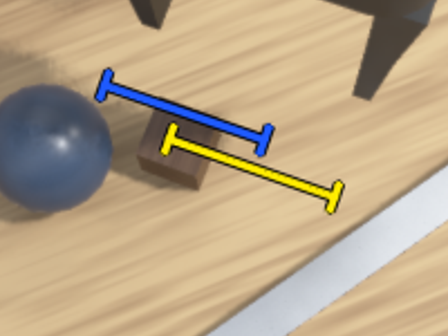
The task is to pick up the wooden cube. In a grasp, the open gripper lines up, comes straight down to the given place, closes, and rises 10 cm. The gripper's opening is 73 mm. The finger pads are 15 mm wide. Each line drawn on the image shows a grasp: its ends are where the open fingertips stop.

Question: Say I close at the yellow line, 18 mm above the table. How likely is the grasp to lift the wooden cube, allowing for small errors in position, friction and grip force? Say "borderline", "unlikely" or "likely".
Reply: unlikely
